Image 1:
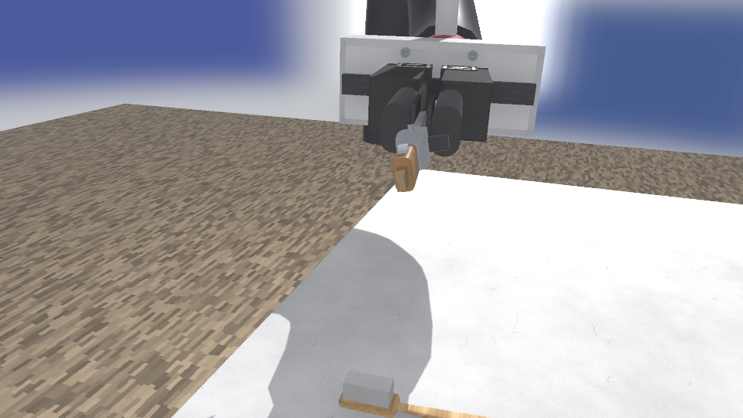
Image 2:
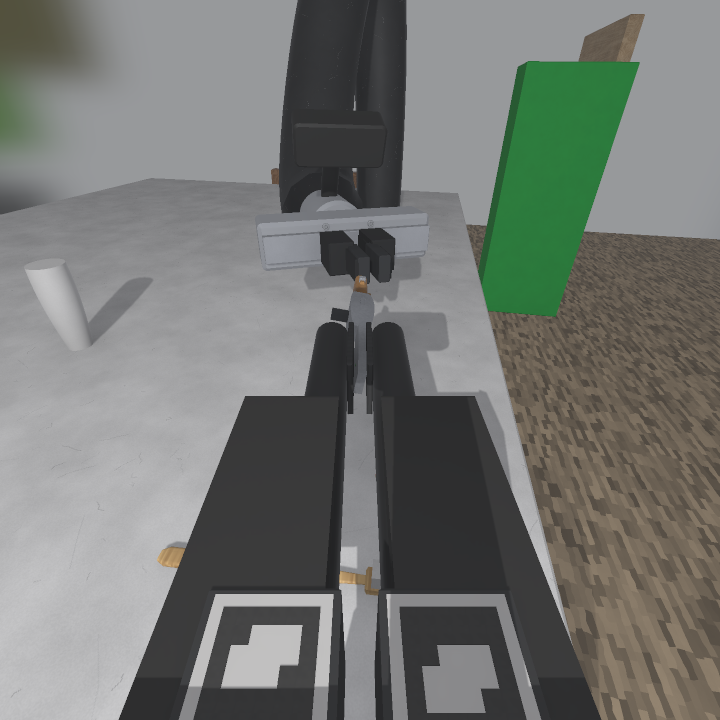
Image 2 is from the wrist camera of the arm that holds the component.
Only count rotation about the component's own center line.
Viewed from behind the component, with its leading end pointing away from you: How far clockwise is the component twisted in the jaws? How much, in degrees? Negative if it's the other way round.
11
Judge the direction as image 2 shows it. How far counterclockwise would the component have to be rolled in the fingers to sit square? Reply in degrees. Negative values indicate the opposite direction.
11
